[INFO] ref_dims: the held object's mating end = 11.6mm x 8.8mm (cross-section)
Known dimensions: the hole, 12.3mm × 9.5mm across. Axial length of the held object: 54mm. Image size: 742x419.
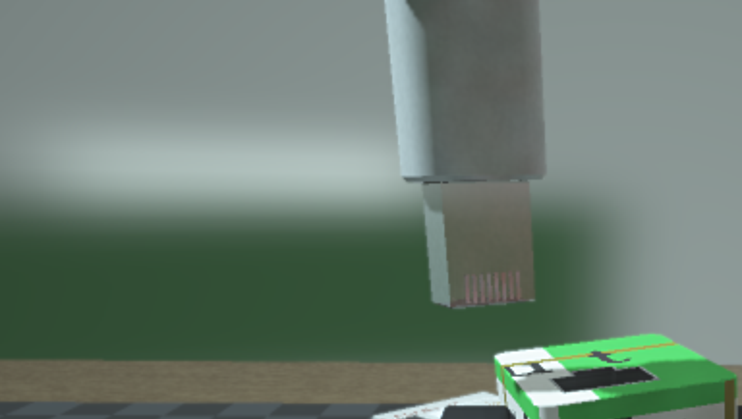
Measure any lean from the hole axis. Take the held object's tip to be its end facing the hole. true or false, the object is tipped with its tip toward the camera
true
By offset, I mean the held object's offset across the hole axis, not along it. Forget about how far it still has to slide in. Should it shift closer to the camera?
Yes
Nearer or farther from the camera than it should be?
farther
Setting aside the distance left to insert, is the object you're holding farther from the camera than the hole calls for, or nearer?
Farther
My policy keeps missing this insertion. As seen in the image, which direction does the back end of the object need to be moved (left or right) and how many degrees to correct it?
Left, 3 degrees
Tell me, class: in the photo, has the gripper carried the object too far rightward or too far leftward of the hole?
It has carried it too far leftward.
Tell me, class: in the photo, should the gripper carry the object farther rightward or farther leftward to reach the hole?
It should carry it farther rightward.
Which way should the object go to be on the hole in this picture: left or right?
right
